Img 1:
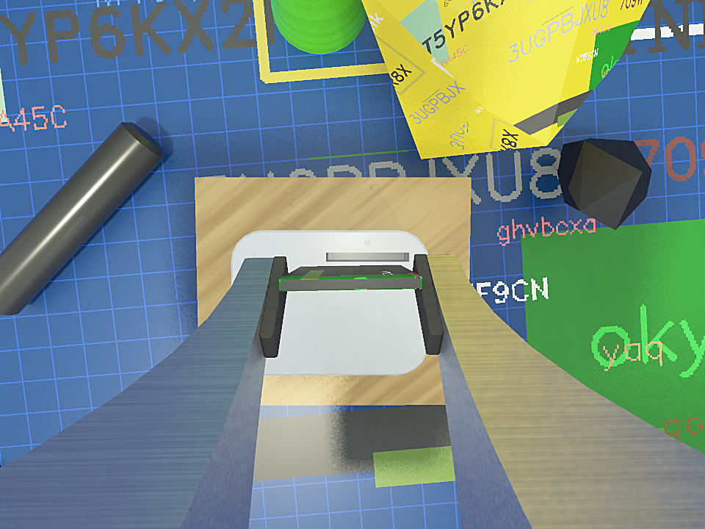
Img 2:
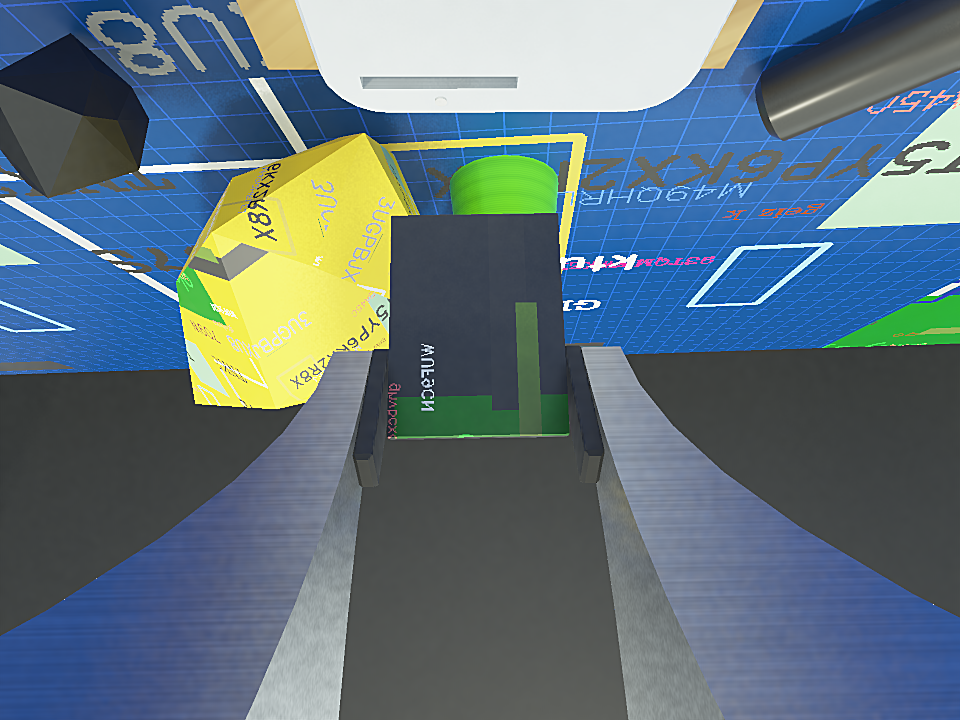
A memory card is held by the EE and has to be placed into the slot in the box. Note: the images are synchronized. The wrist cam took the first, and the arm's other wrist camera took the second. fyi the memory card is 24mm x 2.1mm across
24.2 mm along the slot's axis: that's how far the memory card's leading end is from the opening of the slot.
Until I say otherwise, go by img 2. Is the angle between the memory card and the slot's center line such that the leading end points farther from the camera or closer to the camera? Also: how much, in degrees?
0 degrees
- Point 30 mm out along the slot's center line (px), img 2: (440, 260)
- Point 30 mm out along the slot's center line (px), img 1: (373, 263)
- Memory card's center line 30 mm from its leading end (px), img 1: (350, 282)
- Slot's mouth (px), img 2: (439, 82)
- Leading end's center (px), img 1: (350, 269)
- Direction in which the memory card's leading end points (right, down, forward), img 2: [-0.02, -0.97, 0.23]
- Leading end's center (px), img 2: (474, 216)
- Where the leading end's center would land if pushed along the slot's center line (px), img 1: (350, 263)
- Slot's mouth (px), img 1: (367, 257)

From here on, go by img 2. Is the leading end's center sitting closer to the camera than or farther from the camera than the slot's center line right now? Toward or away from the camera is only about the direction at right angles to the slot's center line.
Closer
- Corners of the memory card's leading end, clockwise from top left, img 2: (391, 214), (558, 212), (556, 218), (393, 221)

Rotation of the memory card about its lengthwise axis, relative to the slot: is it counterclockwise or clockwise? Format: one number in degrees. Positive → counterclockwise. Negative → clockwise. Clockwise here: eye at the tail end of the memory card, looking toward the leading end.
1

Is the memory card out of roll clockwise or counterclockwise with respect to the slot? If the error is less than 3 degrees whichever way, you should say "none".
none
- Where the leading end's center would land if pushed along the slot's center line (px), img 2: (472, 73)
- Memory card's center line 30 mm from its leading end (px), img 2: (478, 422)
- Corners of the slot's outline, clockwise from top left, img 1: (326, 252), (409, 252), (409, 261), (326, 261)

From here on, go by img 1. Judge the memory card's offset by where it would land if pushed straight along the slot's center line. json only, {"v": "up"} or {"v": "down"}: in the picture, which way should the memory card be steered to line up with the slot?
{"v": "up"}

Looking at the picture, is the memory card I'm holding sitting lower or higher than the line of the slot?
lower

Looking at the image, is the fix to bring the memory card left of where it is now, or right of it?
The fix is to bring it right.

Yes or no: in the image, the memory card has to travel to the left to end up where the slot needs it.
No
